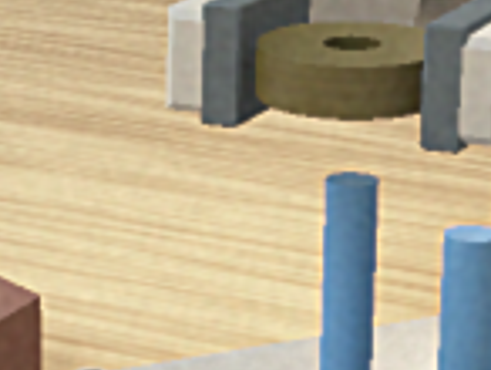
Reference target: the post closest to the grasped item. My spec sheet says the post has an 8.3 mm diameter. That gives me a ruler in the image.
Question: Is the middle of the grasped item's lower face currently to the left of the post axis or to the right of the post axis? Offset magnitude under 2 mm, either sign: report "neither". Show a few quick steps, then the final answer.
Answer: Bottom at [351, 95], post at [352, 179]
Gap along the axis ≈ 13.2 mm
Pushed straight on, it lands at [348, 179]
Its miss has a component of 3.9 px to the left
Scale that way ≈ 6.54 px/mm
Offset = 3.9 / 6.54 = 0.6 mm
Final answer: neither
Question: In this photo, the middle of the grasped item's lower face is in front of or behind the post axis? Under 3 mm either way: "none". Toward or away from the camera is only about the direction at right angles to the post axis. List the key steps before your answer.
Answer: Bottom at [351, 95], post at [352, 179]
Gap along the axis ≈ 13.2 mm
Pushed straight on, it lands at [348, 179]
Its miss has a component of 0.7 px toward the viewer
Scale that way ≈ 1.72 px/mm
Offset = 0.7 / 1.72 = 0.4 mm
Final answer: none
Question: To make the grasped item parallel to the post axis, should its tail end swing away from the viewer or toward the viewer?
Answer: Away
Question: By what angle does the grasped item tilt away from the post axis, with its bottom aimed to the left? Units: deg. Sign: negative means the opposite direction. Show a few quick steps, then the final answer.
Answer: Bottom at [351, 95]
10 mm back along its center line: [352, 30]
If it were straight, that would be at [353, 30]
The difference has a component of 0.7 px to the left
At about 6.68 px/mm, that's 0.7 / 6.68 = 0.1 mm
Its tail end leans asin(0.1 / 10) = 1° that way, so its bottom points to the right
Final answer: -1
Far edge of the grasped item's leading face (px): [351, 71]
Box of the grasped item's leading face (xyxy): [257, 71, 446, 121]
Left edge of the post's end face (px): [325, 178]
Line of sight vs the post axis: 75°
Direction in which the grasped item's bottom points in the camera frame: [0.00, 0.93, 0.36]
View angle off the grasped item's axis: 75°
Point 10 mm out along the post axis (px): [354, 115]
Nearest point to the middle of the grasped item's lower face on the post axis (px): [355, 95]
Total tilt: 2°
